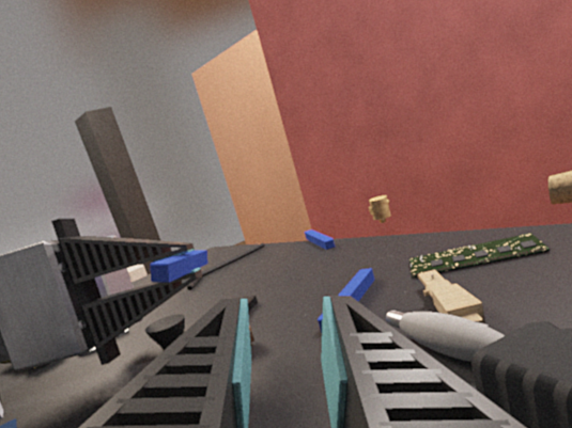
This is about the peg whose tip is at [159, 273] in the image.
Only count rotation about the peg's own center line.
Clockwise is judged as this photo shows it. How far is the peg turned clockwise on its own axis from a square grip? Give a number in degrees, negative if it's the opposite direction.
15
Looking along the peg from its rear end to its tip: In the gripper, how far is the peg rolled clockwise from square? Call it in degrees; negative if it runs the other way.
-15
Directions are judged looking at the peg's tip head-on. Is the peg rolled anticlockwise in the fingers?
no
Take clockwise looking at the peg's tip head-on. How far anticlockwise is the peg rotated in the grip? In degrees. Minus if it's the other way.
-15
